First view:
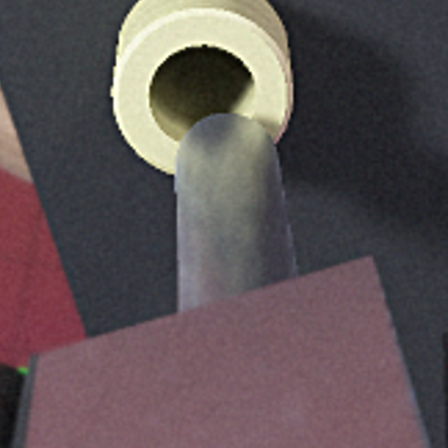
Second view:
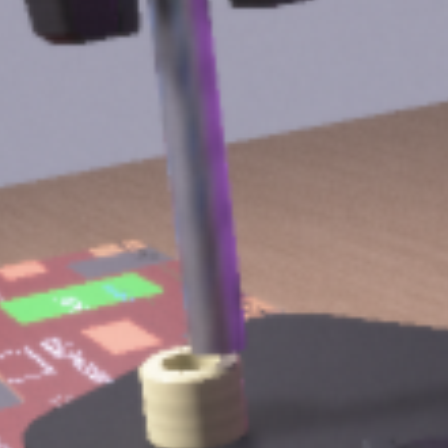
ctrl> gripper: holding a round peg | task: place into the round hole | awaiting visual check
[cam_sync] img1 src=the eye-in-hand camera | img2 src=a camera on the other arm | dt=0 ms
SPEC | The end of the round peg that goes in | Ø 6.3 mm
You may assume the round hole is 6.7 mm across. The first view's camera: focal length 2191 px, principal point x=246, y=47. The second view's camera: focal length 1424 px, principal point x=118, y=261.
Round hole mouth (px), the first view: x=202, y=96
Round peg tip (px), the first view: x=226, y=161
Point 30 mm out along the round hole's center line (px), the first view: x=202, y=289
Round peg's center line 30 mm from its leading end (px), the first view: x=244, y=352
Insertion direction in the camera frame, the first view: [-0.02, -0.29, 0.96]
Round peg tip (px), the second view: x=218, y=348
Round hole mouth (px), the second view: x=190, y=361
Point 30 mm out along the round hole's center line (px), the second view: x=158, y=91
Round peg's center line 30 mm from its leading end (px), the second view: x=186, y=71
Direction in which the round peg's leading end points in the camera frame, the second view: [0.13, 0.97, 0.21]
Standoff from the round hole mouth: 1.9 mm
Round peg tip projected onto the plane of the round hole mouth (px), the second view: x=220, y=364
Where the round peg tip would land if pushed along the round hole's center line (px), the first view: x=226, y=151

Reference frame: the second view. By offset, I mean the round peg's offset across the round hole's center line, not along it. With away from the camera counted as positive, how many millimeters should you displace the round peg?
2.2 mm

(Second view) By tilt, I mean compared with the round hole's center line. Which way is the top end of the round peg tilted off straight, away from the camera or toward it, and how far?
Away from the camera, 2 degrees

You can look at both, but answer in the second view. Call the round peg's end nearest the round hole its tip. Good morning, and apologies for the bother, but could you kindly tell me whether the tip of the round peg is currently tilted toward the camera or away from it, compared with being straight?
Toward
